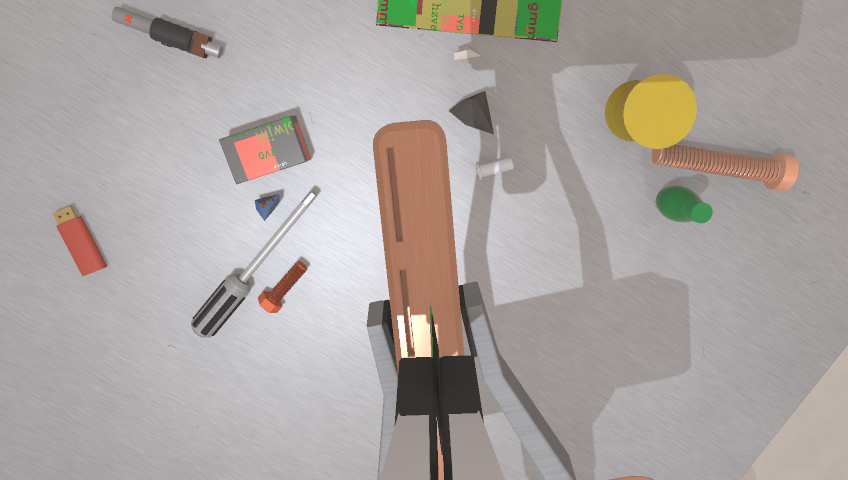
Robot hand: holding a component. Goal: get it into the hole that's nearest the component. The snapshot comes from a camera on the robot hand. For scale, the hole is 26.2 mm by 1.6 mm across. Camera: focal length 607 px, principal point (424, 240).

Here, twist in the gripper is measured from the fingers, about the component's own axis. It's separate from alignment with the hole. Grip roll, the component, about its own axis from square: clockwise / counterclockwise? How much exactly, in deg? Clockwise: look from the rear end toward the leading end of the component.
0°
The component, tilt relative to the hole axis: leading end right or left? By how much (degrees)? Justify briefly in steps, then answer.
Leading end at (431, 344)
30 mm back along its center line: (438, 393)
If it were straight, that would be at (431, 394)
The difference has a component of 7.1 px right
At about 4.34 px/mm, that's 7.1 / 4.34 = 1.6 mm
Its rear end leans asin(1.6 / 30) = 3° that way, so its leading end points left
Answer: left, 3°
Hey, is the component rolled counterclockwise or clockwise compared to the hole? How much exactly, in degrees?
clockwise, 3°
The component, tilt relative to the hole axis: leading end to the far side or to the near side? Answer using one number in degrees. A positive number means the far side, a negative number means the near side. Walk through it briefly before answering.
If it were straight, the component would be seen about 22° from end-on
It's seen about 22° from end-on
Its rear end leans 22 - 22 = 0°
Answer: 0
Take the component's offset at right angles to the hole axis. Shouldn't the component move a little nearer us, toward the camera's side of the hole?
Yes
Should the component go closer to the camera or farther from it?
Closer
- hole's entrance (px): (407, 313)
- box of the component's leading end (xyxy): [429, 303, 434, 384]
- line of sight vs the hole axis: 20°
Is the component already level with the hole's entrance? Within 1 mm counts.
no
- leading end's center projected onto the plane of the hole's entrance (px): (431, 333)
